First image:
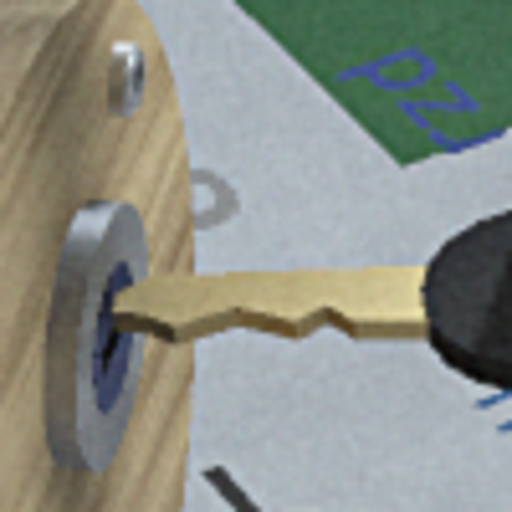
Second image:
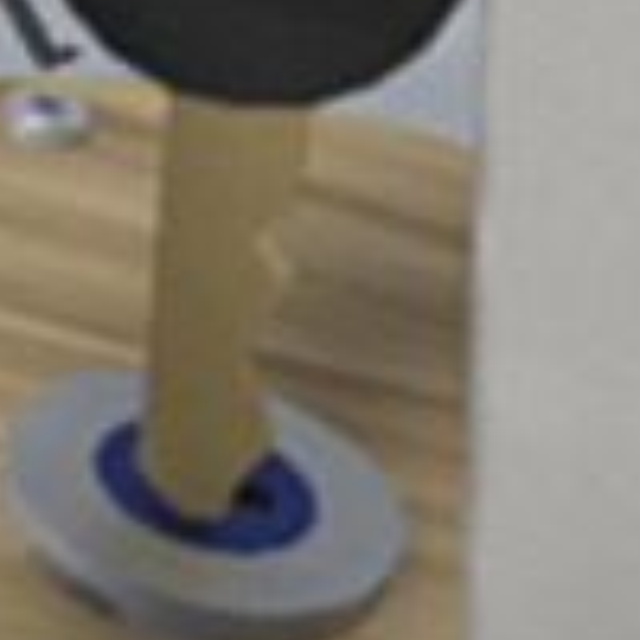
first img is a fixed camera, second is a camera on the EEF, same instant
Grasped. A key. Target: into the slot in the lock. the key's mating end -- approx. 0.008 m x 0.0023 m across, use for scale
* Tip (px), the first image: (115,313)
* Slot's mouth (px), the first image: (113,338)
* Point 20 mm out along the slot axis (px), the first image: (327,363)
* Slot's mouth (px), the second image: (206,483)
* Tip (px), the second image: (203,505)
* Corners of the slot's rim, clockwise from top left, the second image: (140,452), (276,490), (272,515), (135,477)
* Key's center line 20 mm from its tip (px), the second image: (230,217)
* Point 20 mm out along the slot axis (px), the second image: (296,204)
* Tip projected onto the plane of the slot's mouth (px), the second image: (202,510)
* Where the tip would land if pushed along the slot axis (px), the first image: (111,312)
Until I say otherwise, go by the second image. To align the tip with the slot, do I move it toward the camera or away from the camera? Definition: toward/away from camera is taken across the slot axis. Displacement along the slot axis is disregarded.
Away
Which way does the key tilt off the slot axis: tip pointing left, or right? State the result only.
Right
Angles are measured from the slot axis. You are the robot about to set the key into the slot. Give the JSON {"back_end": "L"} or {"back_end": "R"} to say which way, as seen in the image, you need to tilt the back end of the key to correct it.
{"back_end": "R"}
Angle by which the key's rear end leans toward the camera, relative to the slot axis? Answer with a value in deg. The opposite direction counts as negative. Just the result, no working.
3
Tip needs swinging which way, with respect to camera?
Toward the camera.
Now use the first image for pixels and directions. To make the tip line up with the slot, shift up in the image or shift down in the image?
Down
